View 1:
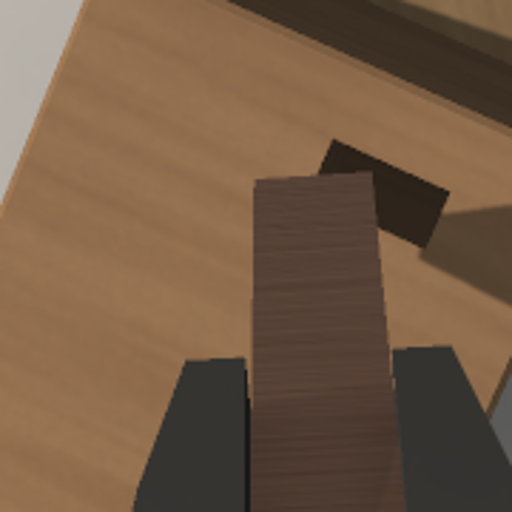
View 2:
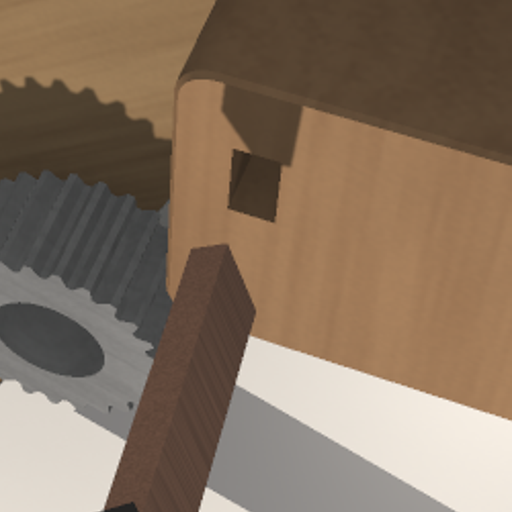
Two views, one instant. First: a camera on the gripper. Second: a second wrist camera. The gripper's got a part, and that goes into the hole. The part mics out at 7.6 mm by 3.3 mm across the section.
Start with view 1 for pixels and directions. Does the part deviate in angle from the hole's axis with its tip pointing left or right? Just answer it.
left
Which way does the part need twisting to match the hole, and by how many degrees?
Clockwise, 26°
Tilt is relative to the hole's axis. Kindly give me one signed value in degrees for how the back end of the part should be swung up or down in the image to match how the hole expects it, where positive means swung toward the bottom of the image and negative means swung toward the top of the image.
-12°
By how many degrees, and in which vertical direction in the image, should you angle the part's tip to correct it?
12° down
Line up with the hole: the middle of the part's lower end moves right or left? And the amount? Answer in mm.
3.0 mm right
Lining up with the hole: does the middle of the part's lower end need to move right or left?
right
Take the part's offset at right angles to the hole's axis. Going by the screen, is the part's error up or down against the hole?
The error is up on the screen.
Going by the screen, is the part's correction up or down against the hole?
The correction is down on the screen.
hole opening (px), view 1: (378, 193)
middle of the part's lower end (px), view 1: (314, 199)
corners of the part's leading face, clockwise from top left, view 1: (253, 179), (371, 171), (375, 218), (257, 226)
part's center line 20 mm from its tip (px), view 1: (320, 330)
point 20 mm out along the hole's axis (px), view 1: (330, 250)
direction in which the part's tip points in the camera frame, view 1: [0.07, -0.31, 0.95]
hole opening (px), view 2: (254, 186)
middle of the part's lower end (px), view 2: (224, 280)
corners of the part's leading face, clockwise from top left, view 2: (191, 248), (227, 243), (256, 311), (220, 315)
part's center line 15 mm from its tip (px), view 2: (186, 400)
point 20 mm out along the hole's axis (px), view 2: (171, 371)
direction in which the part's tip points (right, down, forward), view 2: [0.30, -0.64, 0.70]
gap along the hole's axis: 8.0 mm
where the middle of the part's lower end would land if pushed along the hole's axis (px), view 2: (255, 209)
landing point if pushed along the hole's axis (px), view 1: (334, 178)
